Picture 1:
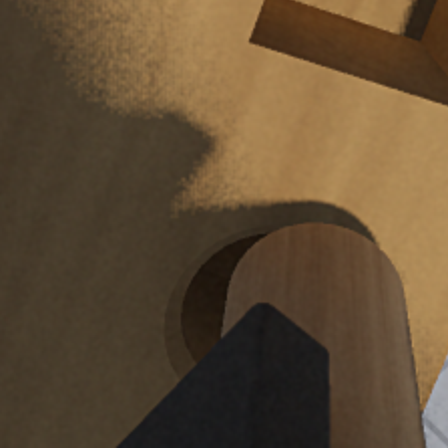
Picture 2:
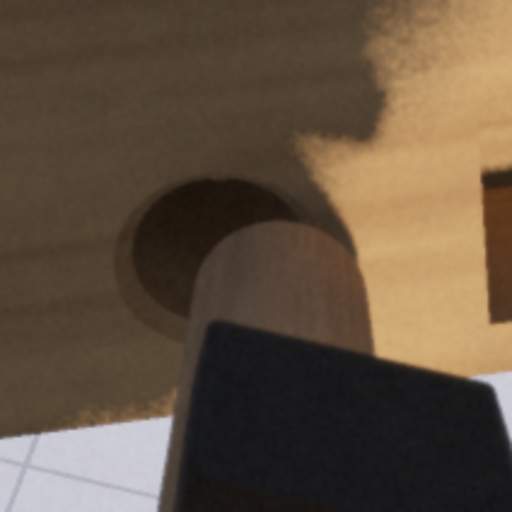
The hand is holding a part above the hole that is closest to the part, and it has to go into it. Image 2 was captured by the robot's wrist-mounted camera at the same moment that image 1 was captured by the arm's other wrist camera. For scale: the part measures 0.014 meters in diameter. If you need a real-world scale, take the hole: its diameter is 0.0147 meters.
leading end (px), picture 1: (316, 304)
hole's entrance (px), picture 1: (270, 324)
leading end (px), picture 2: (280, 301)
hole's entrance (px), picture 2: (219, 263)
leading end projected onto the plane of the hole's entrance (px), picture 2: (277, 272)
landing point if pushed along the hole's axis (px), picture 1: (309, 280)
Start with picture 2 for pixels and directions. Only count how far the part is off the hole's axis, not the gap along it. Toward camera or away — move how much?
1.3 mm toward the camera.
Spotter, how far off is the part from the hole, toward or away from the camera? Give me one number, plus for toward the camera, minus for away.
-1.3 mm
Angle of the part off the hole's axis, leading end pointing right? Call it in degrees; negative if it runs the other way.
5
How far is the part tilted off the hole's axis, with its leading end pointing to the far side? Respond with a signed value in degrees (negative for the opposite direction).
8
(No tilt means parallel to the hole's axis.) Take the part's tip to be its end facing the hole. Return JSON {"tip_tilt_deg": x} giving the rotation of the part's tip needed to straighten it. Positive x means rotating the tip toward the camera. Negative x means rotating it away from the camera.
{"tip_tilt_deg": 8}
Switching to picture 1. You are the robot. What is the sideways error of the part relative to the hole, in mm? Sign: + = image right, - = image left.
+3.9 mm
